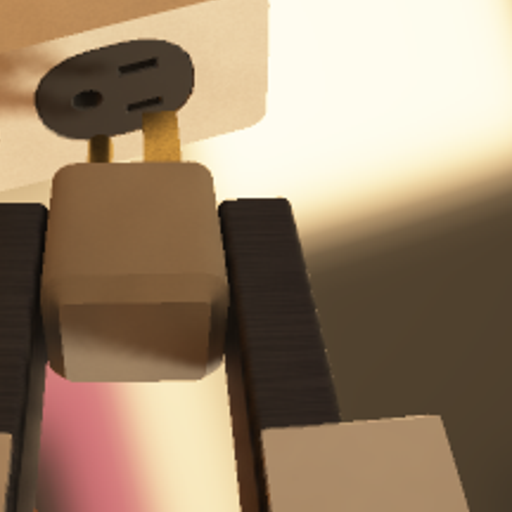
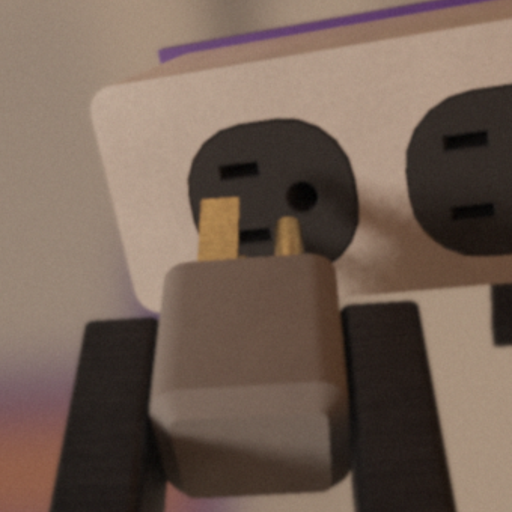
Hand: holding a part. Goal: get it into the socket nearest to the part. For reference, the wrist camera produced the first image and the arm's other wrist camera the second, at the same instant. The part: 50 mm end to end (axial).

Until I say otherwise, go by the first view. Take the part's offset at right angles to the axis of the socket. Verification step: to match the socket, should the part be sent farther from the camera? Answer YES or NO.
YES
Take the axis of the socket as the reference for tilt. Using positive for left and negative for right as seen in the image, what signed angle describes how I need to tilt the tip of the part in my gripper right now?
8.3°
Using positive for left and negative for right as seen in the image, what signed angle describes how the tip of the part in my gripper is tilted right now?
-8.3°
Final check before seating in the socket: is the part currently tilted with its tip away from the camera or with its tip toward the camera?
It is tilted with its tip 22.7° away from the camera.
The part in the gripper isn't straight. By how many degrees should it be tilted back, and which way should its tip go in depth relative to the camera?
22.7°, tip toward the camera
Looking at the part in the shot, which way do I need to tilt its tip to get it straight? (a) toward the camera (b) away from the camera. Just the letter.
a
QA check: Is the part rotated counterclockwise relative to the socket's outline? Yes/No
No
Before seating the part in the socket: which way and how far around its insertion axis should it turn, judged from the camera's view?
counterclockwise 8.2°
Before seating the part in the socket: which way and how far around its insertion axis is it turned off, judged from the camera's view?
clockwise 8.2°
